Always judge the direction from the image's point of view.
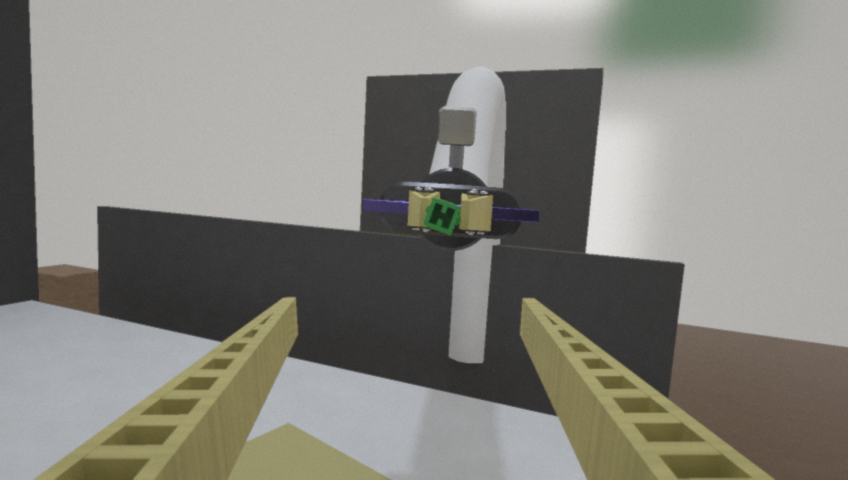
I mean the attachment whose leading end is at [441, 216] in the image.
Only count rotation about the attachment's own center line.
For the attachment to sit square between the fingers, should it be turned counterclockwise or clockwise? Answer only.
counterclockwise
